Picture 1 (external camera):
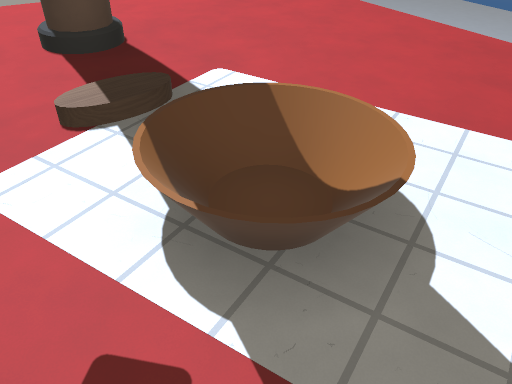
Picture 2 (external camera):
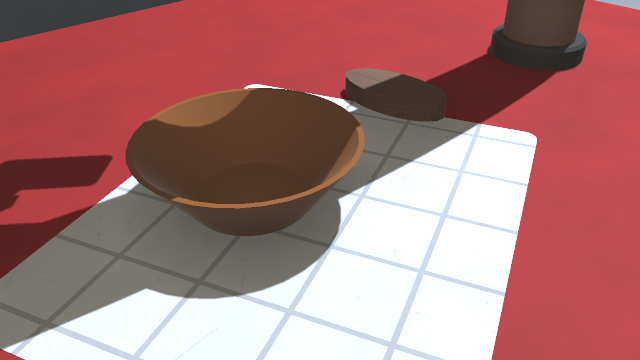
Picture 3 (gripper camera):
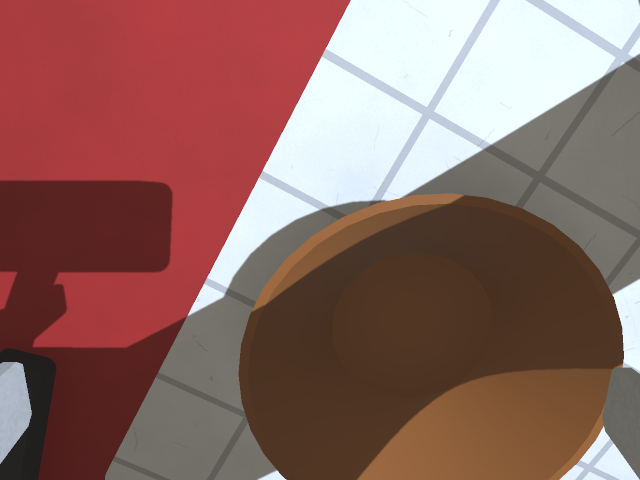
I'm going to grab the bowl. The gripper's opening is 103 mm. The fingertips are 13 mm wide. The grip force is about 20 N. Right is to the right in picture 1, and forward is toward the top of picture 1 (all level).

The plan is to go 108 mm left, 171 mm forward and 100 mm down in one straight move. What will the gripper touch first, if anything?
Nothing
